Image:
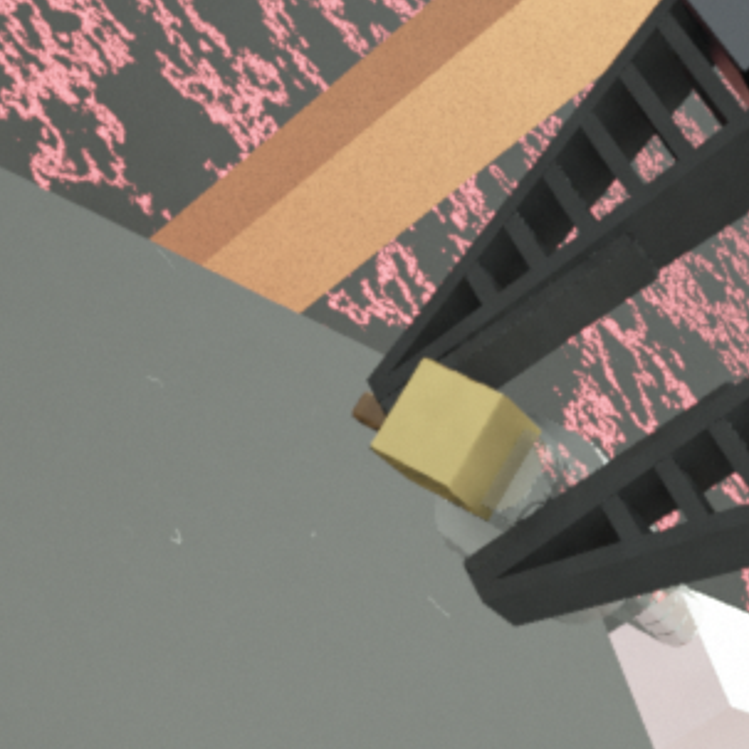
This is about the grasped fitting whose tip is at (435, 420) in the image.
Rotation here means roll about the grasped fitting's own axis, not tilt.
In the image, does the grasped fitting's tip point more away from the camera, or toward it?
Toward
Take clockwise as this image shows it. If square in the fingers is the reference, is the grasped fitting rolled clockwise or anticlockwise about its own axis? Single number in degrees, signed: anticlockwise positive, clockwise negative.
29.0
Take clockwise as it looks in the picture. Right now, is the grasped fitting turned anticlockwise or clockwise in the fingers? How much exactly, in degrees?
Anticlockwise, 29.0°
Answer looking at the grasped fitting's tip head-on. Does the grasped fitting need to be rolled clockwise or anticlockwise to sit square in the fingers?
Clockwise
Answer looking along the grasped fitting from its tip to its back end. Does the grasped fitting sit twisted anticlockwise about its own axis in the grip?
Yes
